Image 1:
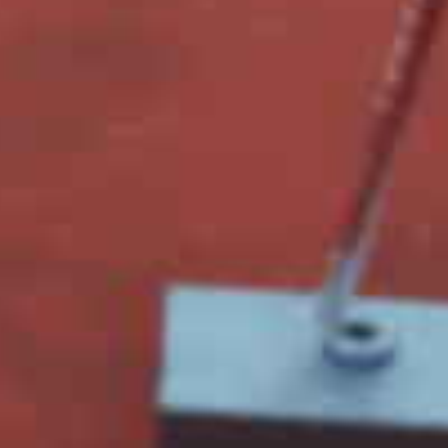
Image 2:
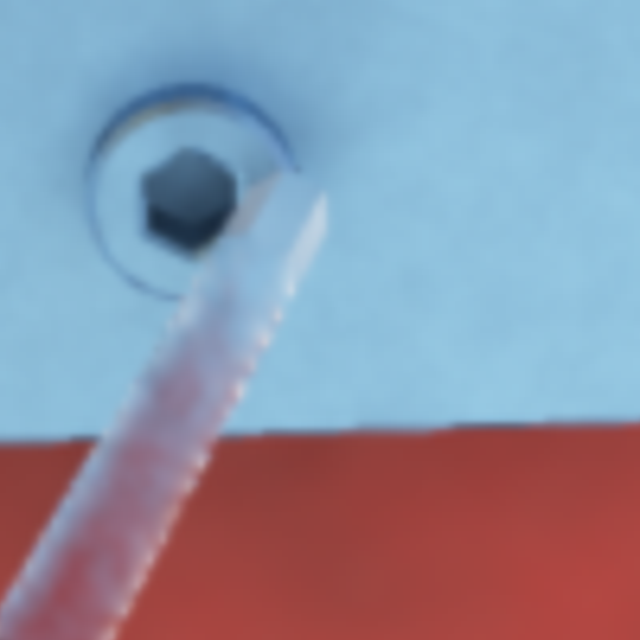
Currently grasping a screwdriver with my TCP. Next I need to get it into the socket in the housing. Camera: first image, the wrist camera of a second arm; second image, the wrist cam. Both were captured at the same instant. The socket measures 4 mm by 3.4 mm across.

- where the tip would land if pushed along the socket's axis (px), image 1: [325, 327]
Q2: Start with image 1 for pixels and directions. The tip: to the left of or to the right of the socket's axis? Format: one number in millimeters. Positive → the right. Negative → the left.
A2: -3.6
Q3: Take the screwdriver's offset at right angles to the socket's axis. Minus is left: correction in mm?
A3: 3.6 mm
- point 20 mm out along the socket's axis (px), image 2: [193, 366]
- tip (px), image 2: [287, 209]
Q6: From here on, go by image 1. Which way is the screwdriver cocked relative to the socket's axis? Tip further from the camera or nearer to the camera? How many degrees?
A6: further, 1°
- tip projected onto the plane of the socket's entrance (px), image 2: [287, 206]
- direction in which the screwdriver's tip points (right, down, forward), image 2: [0.18, -0.31, 0.93]
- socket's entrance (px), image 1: [360, 330]
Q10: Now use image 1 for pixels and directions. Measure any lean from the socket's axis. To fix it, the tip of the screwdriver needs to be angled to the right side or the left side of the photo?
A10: It needs to be angled to the right side.
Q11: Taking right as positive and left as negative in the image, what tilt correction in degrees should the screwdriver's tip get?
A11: 9°
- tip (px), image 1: [326, 324]
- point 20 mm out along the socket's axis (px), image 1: [382, 161]
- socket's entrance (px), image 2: [191, 204]
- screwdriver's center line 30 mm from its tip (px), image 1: [405, 74]
